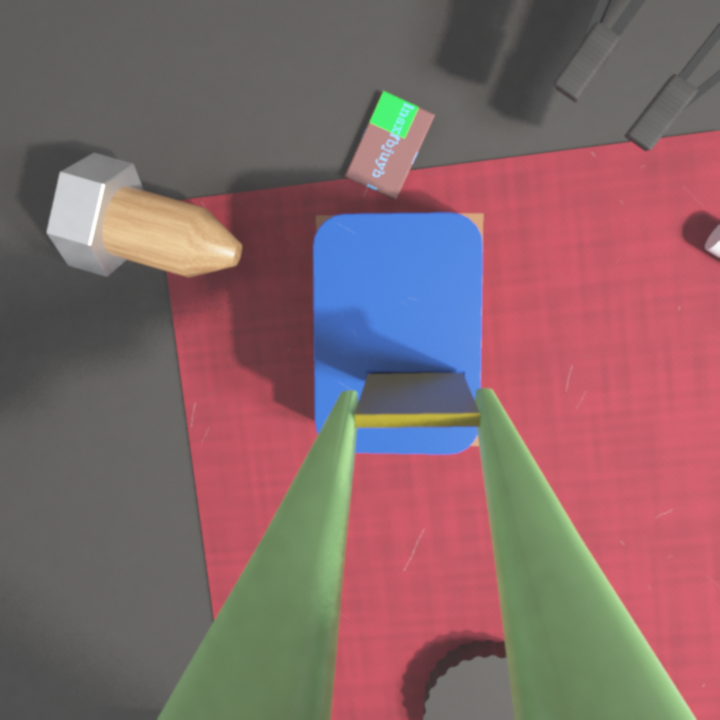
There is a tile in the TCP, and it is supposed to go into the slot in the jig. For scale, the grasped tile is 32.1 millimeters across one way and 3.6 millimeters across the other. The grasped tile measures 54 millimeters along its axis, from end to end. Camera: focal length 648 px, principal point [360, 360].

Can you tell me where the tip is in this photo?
[415, 378]
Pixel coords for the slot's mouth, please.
[415, 378]
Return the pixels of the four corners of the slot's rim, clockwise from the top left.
[367, 371], [463, 372], [462, 384], [367, 383]
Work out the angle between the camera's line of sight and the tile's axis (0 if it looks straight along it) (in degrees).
11°
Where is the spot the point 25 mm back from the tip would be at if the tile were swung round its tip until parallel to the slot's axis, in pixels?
[415, 389]
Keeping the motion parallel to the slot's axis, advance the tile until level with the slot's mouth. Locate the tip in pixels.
[415, 377]
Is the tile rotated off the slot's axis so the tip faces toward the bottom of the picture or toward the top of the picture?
up
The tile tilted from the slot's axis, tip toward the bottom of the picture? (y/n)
no
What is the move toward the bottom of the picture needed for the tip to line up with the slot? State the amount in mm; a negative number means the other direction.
0.1
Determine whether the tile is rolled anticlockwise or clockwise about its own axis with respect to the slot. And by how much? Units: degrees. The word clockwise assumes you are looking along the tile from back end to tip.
anticlockwise, 1°
